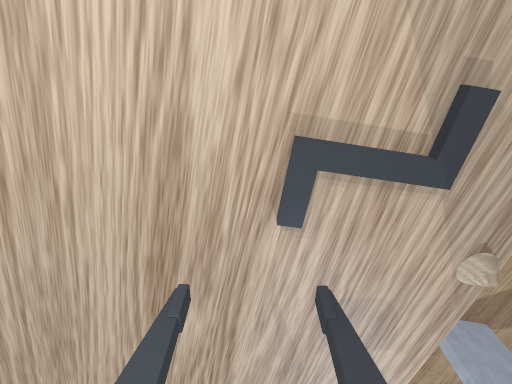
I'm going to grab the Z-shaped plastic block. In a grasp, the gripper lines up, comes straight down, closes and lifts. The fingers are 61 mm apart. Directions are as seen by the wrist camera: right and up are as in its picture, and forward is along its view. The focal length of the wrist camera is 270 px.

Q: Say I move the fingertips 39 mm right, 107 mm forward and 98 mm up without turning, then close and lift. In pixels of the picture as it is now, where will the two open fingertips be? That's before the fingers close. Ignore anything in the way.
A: [264, 136] and [333, 137]

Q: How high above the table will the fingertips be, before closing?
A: 9 mm

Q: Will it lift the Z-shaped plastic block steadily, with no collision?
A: No
